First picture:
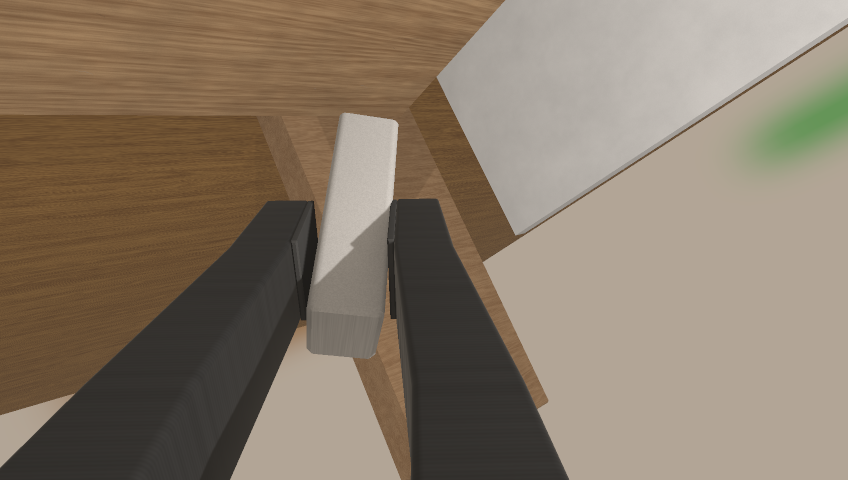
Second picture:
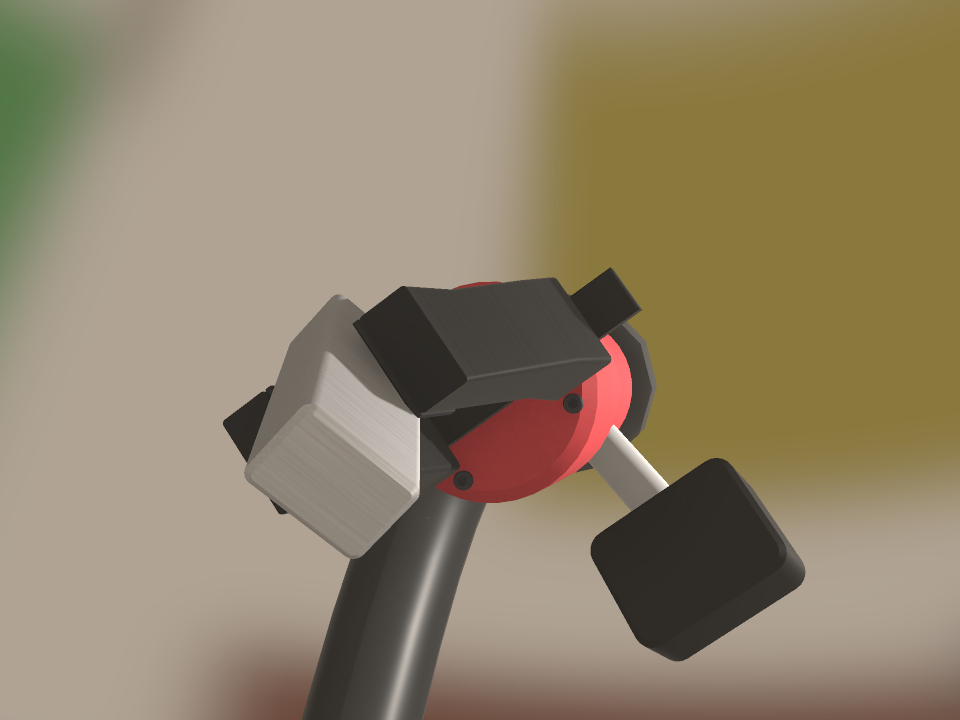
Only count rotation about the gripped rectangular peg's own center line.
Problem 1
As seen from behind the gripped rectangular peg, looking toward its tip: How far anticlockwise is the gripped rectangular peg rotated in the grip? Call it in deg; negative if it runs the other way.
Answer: -10

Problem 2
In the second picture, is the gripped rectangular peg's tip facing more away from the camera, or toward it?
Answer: toward

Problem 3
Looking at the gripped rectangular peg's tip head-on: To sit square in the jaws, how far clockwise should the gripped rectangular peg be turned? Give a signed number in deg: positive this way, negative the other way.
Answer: 10

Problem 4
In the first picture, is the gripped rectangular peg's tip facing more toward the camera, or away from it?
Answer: away

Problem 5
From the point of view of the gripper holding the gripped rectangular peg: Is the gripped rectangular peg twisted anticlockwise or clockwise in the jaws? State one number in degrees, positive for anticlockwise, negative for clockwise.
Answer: -10

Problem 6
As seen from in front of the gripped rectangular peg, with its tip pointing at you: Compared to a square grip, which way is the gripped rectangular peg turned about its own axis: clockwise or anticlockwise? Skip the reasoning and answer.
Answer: anticlockwise
